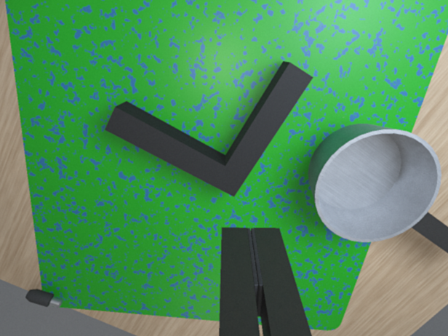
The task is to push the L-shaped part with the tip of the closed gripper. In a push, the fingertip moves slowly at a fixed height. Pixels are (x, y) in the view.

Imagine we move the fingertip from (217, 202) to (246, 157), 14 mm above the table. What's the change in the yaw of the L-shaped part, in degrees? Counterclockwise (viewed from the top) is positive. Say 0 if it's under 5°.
23
